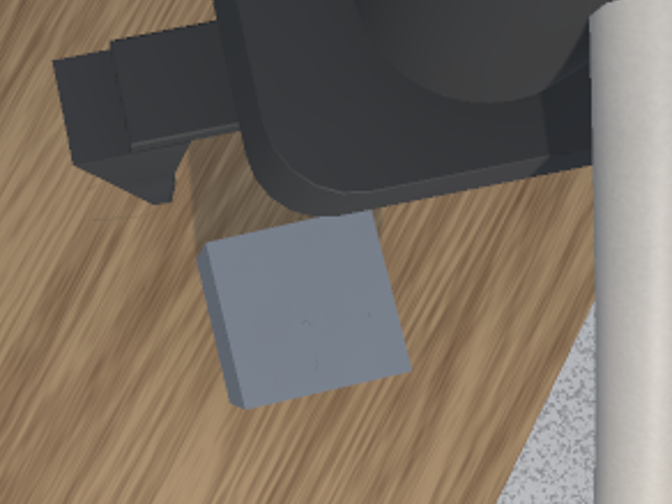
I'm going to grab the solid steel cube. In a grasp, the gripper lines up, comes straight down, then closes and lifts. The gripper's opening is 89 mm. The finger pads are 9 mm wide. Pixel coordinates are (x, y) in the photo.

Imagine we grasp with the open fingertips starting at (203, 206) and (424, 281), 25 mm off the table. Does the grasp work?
No
